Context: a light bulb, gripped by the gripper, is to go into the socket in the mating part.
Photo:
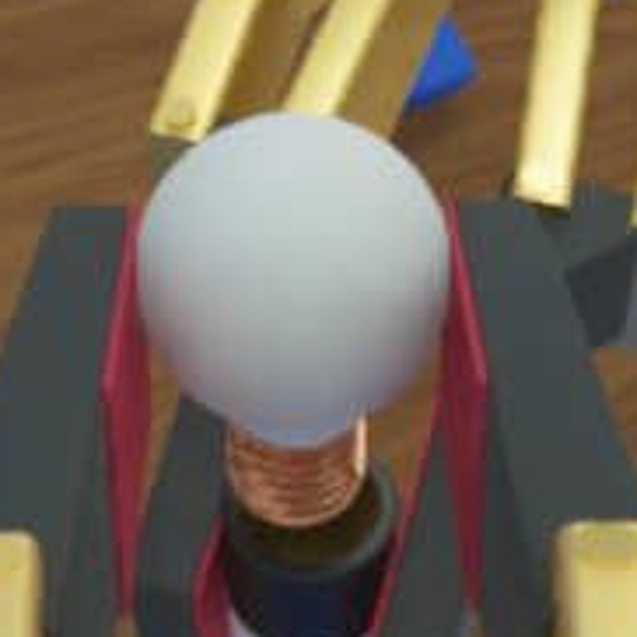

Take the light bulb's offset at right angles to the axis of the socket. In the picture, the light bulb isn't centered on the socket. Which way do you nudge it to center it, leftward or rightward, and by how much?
Rightward, 1 mm
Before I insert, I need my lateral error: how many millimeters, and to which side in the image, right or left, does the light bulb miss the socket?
1 mm, left
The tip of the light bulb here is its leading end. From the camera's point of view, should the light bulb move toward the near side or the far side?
Toward the near side.
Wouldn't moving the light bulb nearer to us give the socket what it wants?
Yes
